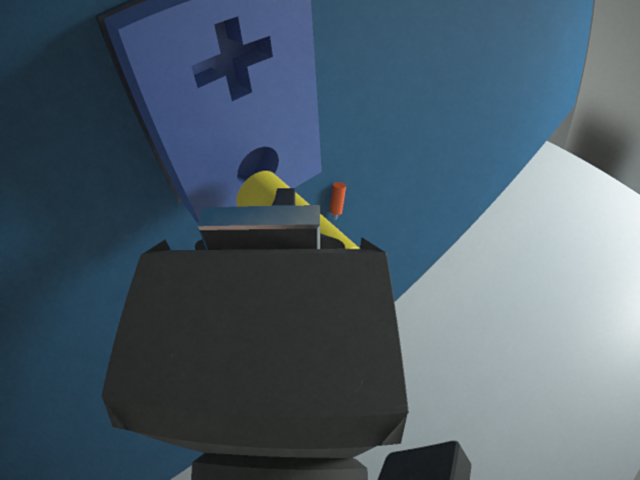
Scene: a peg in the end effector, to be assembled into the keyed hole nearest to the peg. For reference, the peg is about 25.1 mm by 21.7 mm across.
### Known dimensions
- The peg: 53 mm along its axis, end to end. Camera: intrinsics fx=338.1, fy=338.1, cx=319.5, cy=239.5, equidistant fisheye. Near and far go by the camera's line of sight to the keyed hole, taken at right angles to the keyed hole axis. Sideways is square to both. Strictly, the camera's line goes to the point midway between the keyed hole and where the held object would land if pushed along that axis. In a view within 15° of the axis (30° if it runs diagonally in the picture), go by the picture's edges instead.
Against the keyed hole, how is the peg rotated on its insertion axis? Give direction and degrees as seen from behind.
Clockwise 6°

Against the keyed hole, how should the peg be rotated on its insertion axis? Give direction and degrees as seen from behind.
Anticlockwise 6°

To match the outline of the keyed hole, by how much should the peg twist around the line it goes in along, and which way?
Anticlockwise, 6°.

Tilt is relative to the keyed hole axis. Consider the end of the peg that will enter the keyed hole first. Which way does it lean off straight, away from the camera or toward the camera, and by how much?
Toward the camera, 3°

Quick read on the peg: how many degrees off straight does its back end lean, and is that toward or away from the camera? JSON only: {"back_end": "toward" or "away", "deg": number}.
{"back_end": "away", "deg": 3}

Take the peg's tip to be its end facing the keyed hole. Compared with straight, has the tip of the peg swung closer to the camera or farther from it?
closer

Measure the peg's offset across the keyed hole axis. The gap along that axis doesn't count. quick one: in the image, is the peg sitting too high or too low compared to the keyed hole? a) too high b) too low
b

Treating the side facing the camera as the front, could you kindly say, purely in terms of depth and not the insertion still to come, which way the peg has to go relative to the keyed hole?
Toward the back

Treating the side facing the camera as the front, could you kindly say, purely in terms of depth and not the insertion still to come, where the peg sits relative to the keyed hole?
In front of it

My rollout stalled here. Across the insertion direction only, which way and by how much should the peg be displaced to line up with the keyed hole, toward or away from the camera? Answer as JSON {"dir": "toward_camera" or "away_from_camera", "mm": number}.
{"dir": "away_from_camera", "mm": 2.8}
